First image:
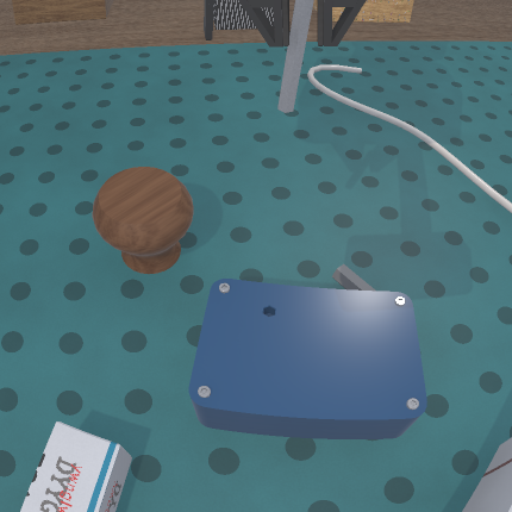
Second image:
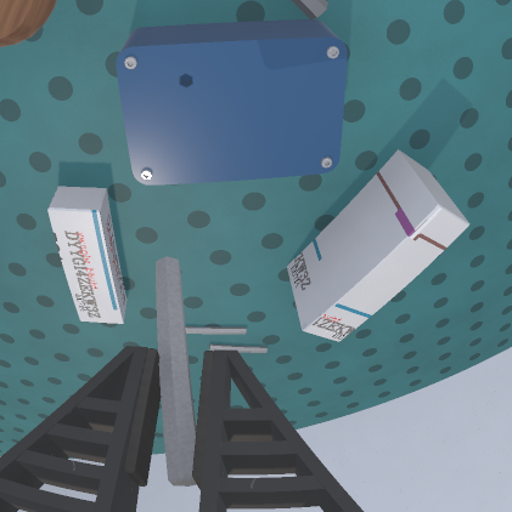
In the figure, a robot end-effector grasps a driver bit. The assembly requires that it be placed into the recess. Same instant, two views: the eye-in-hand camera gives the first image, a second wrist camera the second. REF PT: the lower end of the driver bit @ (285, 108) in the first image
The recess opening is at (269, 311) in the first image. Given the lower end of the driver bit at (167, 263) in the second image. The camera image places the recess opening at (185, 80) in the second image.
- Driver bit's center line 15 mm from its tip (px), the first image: (294, 57)
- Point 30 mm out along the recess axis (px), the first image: (272, 264)
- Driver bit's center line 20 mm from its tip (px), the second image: (174, 366)
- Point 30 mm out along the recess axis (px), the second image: (182, 119)
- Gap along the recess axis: 89.3 mm
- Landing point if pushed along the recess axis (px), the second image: (185, 74)
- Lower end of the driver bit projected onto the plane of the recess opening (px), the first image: (269, 306)

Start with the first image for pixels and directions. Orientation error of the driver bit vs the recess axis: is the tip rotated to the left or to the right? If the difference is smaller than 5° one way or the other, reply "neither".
neither

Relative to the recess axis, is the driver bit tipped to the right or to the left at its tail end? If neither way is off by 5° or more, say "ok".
ok

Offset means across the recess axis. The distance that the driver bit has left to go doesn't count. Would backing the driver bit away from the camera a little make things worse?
Yes

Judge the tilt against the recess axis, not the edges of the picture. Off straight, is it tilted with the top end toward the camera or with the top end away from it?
Top toward

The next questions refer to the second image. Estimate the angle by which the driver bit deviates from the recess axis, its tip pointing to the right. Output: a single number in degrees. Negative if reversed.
-5

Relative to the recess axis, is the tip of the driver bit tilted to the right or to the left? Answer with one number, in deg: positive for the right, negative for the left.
-5
